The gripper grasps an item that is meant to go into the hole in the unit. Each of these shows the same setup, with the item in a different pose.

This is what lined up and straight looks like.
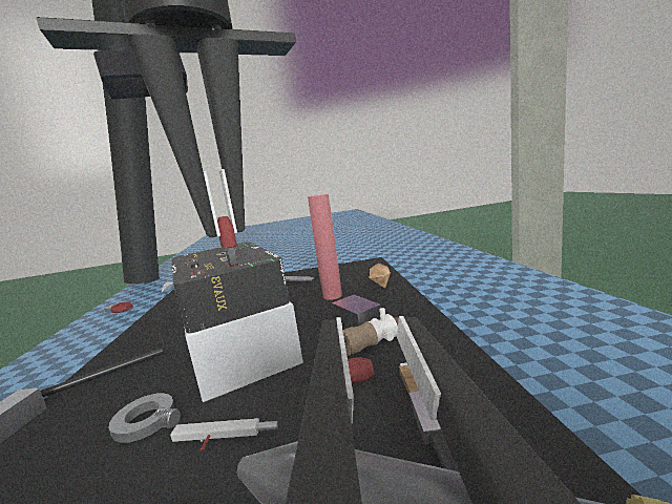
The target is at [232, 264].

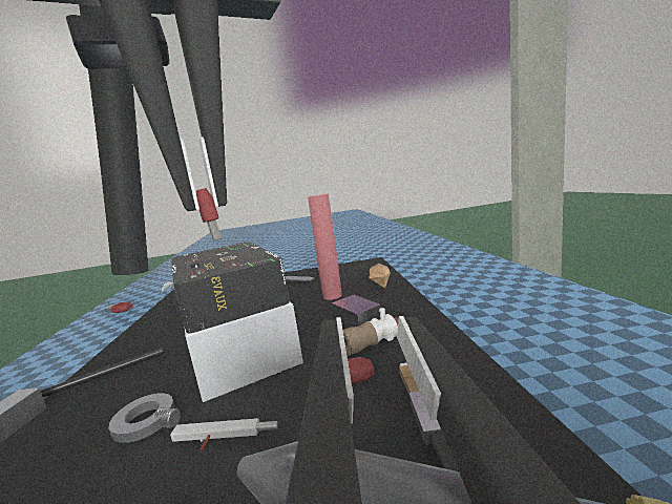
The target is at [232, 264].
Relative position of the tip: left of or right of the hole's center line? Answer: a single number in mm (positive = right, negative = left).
-6
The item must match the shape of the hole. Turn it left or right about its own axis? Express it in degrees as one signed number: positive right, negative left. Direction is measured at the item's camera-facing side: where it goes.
0
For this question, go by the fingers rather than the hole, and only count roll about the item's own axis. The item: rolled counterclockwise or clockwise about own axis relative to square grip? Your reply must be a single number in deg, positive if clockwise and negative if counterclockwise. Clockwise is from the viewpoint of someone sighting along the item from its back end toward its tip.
0
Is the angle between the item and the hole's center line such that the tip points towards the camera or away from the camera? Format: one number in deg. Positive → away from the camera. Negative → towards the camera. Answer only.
-4
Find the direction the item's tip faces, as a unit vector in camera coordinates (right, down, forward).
[0.24, 0.95, 0.18]

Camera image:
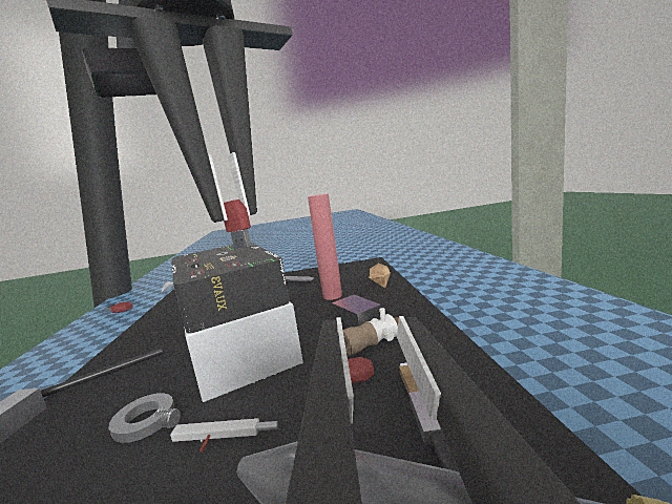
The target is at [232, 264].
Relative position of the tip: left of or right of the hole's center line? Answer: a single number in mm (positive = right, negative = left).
9
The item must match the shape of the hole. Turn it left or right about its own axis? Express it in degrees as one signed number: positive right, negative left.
-36
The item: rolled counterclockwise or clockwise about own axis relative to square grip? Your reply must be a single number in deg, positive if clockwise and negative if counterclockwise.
-28
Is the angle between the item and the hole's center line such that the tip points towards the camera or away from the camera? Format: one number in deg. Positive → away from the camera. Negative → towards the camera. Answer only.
-4
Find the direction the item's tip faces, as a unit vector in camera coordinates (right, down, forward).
[0.19, 0.97, 0.17]

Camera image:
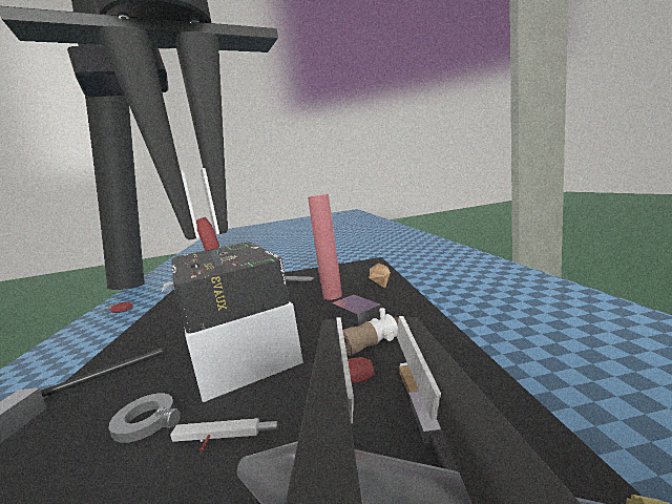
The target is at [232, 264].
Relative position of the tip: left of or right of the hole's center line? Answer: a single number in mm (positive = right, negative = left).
-8
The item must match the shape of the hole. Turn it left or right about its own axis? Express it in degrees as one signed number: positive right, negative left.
6
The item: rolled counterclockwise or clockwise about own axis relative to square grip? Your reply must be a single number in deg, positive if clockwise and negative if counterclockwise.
8
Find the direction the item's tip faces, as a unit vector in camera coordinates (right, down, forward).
[0.27, 0.93, 0.26]

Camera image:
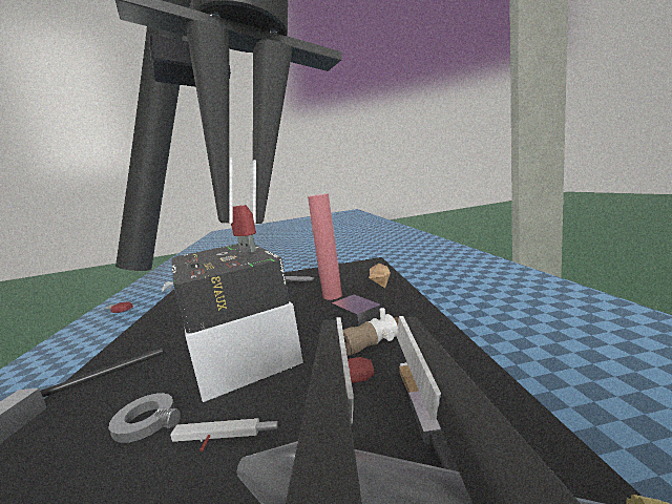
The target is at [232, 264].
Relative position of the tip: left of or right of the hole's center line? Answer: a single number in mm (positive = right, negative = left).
11
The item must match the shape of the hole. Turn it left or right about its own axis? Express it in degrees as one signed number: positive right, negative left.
-26
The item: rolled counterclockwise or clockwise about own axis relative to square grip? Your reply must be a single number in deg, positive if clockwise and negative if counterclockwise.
-26
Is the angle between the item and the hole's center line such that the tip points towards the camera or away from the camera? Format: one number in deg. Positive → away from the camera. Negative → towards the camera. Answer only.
0
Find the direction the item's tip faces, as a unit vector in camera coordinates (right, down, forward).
[0.14, 0.97, 0.22]

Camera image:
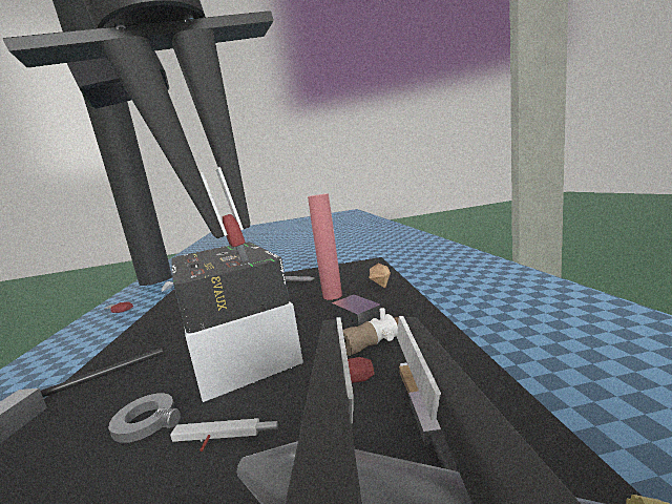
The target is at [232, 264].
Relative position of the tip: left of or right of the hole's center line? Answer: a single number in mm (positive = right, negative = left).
7
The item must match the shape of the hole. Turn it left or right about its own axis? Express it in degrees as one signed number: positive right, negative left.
0
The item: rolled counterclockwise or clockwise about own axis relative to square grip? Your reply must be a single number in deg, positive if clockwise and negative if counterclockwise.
0
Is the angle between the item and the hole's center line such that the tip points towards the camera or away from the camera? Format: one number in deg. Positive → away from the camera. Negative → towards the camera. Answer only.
2
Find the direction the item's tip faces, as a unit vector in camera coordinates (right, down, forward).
[0.27, 0.92, 0.30]

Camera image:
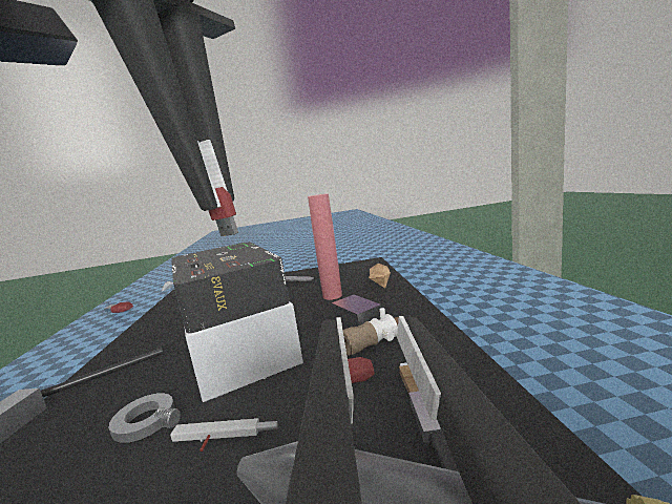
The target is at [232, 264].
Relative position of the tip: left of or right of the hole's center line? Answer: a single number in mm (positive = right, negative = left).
2
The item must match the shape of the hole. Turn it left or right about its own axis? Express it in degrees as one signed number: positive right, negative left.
-42
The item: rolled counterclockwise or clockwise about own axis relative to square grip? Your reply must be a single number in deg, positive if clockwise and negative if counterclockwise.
0
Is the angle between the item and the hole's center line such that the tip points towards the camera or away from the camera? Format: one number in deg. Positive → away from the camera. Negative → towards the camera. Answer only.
1
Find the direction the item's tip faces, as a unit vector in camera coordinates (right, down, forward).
[0.23, 0.94, 0.27]

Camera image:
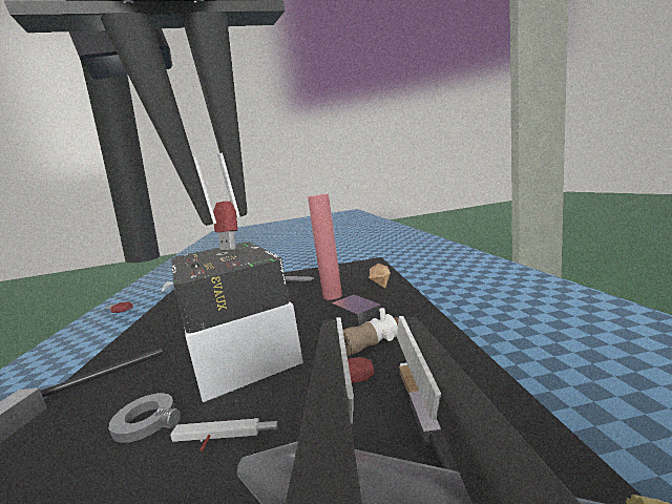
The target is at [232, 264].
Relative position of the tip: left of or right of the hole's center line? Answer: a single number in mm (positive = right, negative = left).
-1
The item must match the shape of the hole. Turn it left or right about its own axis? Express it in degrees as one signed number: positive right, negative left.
-26
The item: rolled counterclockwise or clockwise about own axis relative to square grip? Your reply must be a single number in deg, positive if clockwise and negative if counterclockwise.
-27
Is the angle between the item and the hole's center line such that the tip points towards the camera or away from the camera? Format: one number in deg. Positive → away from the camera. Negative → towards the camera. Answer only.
-8
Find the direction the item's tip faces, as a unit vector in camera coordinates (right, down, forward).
[0.08, 1.00, 0.06]
